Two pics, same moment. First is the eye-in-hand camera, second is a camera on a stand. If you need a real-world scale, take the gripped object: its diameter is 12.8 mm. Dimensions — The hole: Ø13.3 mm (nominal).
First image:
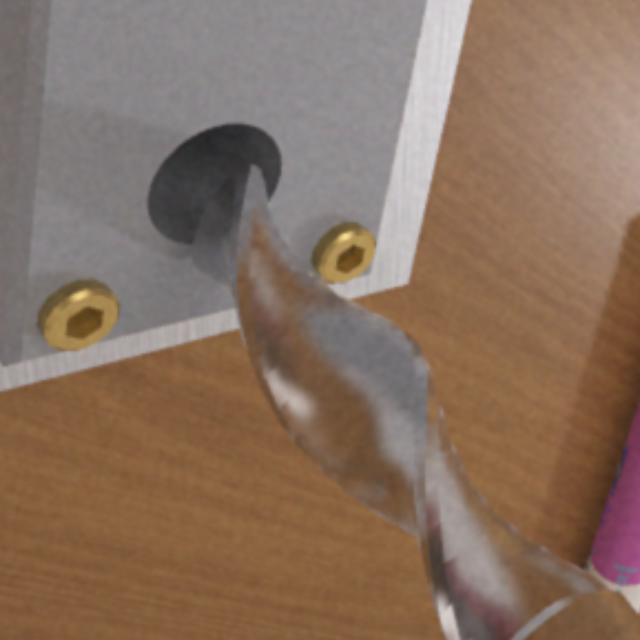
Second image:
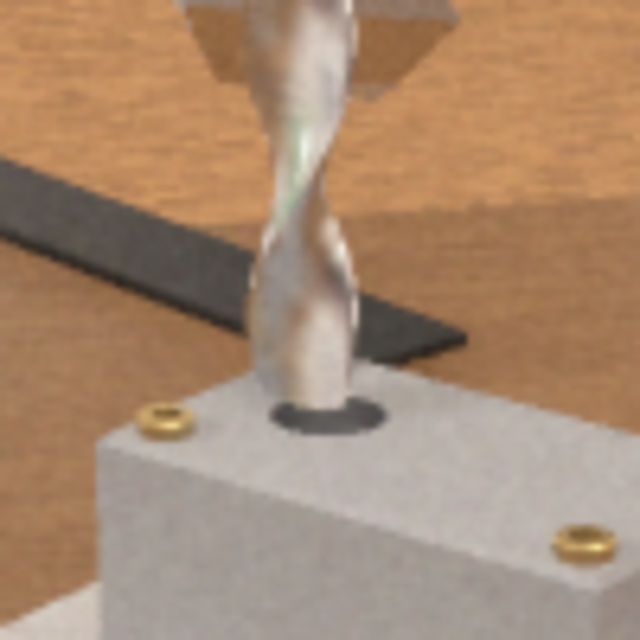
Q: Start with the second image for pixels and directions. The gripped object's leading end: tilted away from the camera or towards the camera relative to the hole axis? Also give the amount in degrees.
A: towards, 4°
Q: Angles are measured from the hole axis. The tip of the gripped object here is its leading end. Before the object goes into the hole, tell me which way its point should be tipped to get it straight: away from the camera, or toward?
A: Away
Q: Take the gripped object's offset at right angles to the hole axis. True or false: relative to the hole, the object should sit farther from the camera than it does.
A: False
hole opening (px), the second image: [328, 415]
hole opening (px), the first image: [216, 184]
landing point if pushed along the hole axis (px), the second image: [303, 410]
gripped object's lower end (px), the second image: [303, 396]
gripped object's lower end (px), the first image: [228, 220]
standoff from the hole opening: 2 mm
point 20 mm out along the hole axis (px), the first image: [327, 303]
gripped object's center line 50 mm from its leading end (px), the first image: [519, 608]
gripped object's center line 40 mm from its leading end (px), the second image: [297, 46]
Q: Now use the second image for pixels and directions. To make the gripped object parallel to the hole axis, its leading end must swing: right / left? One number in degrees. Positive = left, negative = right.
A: 1
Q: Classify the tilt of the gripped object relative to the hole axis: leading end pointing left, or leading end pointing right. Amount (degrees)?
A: right, 1°
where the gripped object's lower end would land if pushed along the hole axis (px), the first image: [219, 210]
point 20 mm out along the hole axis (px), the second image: [330, 245]
